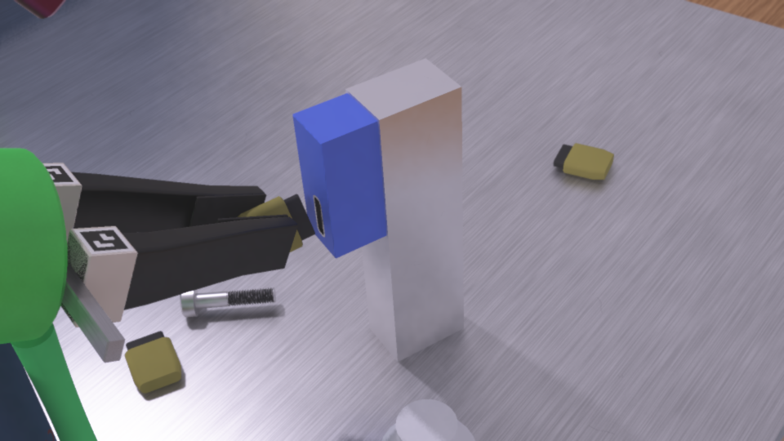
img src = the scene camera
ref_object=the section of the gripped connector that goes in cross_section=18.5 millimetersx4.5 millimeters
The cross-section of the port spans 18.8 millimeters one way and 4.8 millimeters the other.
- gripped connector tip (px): [306, 214]
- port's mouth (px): [319, 216]
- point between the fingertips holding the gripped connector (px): [270, 226]
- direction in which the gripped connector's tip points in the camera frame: [0.88, -0.43, 0.20]
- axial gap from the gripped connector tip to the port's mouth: 3.3 mm
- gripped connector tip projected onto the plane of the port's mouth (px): [313, 210]
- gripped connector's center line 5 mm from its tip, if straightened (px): [295, 218]
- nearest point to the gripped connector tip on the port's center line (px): [312, 219]

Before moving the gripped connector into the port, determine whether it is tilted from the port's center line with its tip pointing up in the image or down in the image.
up

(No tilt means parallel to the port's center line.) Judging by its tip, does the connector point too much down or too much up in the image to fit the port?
up

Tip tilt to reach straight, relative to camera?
9.7° away from the camera.

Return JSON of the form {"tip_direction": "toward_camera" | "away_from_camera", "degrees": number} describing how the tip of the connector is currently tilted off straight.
{"tip_direction": "toward_camera", "degrees": 9.7}

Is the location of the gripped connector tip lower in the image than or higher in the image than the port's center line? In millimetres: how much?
higher, 3.0 mm

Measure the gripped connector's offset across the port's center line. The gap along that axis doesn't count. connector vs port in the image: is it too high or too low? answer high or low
high

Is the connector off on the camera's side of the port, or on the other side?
the other side

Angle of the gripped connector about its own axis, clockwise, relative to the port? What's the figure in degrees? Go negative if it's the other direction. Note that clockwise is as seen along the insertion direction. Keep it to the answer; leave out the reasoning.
-29.6

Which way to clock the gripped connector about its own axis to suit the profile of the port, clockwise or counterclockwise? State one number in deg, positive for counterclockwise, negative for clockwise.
-29.6

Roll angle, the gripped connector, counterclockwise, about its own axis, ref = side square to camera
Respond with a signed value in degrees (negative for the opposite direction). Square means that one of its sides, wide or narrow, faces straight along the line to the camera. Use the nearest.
-13.5

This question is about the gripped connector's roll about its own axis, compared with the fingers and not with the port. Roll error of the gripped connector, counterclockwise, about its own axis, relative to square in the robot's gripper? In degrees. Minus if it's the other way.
31.0
